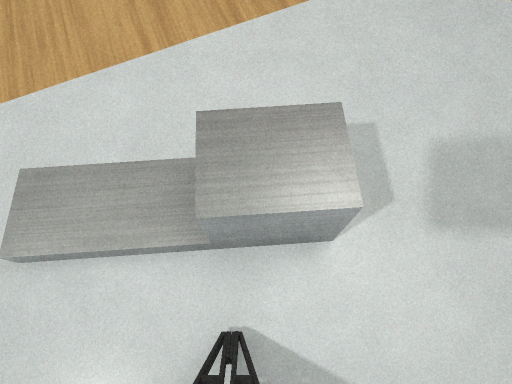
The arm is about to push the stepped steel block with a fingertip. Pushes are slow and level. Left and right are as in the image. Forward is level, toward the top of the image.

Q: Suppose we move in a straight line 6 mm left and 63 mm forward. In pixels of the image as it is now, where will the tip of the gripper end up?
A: (224, 203)

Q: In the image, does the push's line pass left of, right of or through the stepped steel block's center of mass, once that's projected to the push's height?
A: Through it

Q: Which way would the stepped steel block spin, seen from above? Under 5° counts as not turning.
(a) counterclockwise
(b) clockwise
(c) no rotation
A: c

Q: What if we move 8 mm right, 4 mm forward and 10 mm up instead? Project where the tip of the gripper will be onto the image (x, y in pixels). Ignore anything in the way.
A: (249, 325)

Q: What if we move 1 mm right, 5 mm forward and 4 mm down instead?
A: (235, 323)
